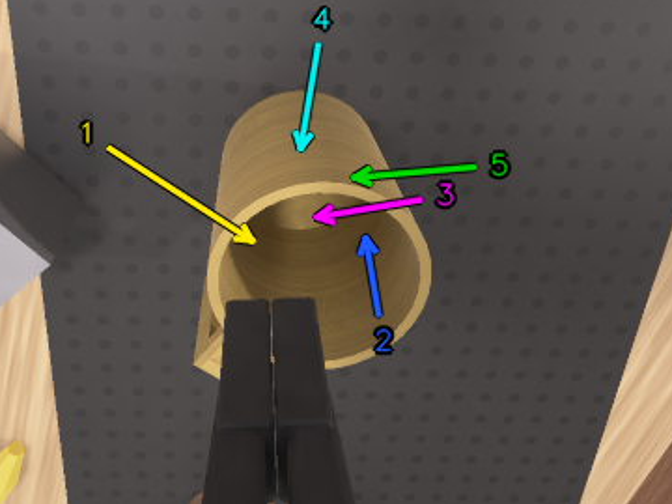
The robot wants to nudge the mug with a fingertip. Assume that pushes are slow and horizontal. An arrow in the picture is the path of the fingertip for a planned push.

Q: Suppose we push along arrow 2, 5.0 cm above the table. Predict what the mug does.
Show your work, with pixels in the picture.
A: The push goes from (378, 314) to (365, 237).
In the picture, it goes mostly up.
The center of mass is at (296, 216). Projected to the push's height, it's at (298, 233).
The push's line passes right of the center of mass.
Pushing up, right of the center of mass, turns it counterclockwise.
Answer: It slides, and turns counterclockwise by about 30° (seen from above).
